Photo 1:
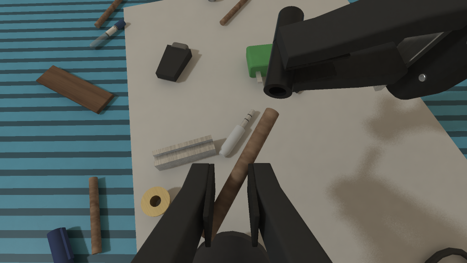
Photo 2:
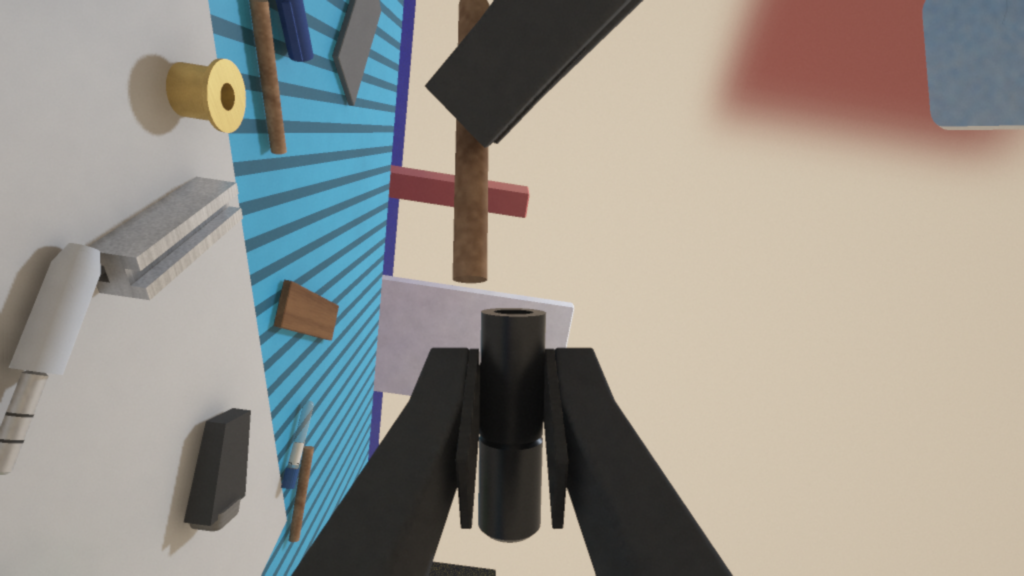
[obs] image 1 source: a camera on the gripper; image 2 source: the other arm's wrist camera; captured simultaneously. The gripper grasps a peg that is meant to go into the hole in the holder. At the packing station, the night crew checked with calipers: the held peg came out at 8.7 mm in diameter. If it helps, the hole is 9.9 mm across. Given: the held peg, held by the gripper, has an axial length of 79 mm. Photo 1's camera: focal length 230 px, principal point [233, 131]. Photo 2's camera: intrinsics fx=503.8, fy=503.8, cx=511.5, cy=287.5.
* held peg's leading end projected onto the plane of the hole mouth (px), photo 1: [274, 100]
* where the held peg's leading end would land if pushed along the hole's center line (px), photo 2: [469, 310]
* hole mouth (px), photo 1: [277, 91]
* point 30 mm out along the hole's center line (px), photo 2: [516, 190]
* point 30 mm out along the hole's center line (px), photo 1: [268, 141]
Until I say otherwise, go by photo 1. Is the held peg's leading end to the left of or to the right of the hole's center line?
left
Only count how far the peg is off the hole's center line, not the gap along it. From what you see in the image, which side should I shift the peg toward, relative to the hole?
The right
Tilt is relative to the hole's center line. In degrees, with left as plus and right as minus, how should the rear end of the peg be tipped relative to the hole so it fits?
-17°
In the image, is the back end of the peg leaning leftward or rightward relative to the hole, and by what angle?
Leftward, 17°
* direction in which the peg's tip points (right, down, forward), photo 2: [0.00, 0.98, -0.21]
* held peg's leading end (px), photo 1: [272, 111]
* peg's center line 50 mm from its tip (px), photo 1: [232, 186]
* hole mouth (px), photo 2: [513, 311]
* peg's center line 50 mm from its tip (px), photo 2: [472, 98]
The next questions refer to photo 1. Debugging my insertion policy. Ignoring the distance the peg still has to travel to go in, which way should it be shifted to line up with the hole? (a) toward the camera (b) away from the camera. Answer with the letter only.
a
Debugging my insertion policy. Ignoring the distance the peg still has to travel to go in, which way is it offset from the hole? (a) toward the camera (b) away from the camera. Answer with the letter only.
b
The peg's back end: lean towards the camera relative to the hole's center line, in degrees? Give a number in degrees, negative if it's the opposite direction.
0
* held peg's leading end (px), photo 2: [469, 279]
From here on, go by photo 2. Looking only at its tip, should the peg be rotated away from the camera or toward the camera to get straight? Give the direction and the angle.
Away from the camera, 17°
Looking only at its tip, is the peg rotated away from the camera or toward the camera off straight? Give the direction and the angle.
Toward the camera, 17°
